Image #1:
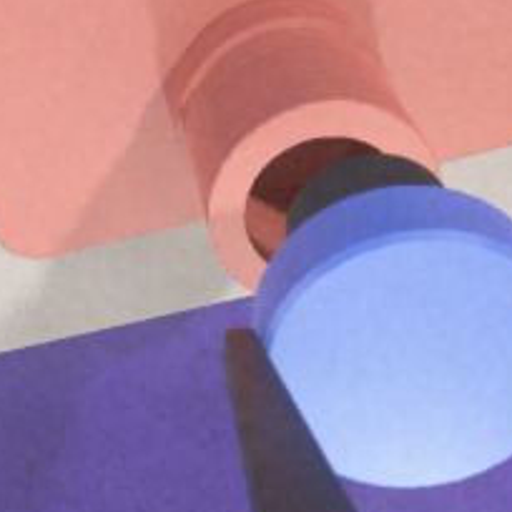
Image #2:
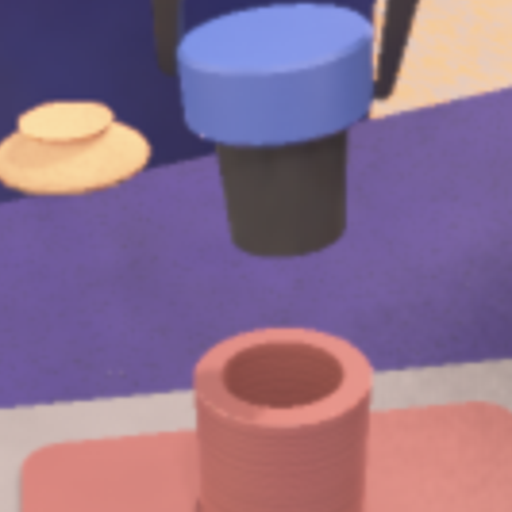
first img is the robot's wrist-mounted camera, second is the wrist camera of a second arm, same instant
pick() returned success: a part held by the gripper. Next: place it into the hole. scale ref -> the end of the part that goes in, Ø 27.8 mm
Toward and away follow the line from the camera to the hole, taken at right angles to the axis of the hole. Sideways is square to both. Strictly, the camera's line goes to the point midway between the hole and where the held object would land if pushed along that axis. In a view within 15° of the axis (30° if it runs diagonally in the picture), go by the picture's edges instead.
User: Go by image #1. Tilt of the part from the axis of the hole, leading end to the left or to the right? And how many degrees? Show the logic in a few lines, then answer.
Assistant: Leading end at (368, 229)
30 mm back along its center line: (401, 325)
If it were straight, that would be at (417, 329)
The difference has a component of 13.7 px to the left
At about 7.79 px/mm, that's 13.7 / 7.79 = 1.8 mm
Its tail end leans asin(1.8 / 30) = 3° that way, so its leading end points to the right
So: 3° right
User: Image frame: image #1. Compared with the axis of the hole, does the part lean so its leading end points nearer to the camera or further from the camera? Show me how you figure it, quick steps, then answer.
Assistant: Leading end at (368, 229)
30 mm back along its center line: (401, 325)
If it were straight, that would be at (417, 329)
The difference has a component of 8.9 px nearer to the camera
At about 6.18 px/mm, that's 8.9 / 6.18 = 1.4 mm
Its tail end leans asin(1.4 / 30) = 3° that way, so its leading end points further from the camera
So: Further
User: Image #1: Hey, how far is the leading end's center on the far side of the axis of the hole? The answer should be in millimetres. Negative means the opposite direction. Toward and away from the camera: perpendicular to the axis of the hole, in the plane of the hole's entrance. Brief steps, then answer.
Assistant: Image #1: leading end at (368, 229), hole at (324, 210)
Image #2: leading end at (288, 231), hole at (282, 373)
Let g be the gap along the axis, d the offset away from image #1's camera, and s the offset to the right in image #1
s ≈ 5.2 mm
In image #1 it looks 5.4 mm out along the axis: 0.48 g + 0.88 d - 0.02 s = 5.4
In image #2 it looks 30.9 mm out along the axis: 0.84 g - 0.5 d + 0.19 s = 30.9
Solving: g = 29.7 mm, d = -9.9 mm
So: -9.9
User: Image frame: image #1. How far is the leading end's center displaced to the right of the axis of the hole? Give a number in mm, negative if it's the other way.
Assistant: 5.2
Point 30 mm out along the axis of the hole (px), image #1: (360, 292)
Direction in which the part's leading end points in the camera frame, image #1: [0.13, -0.49, 0.86]
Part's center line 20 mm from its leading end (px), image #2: (281, 141)
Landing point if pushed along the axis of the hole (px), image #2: (287, 348)
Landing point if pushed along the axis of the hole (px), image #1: (331, 153)
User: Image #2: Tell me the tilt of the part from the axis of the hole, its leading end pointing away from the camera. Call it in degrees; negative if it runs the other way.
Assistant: -1
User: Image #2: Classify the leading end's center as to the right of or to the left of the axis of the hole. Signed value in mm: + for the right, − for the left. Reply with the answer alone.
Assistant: 1.2
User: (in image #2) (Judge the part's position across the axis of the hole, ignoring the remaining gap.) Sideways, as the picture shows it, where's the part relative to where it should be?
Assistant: Too far right
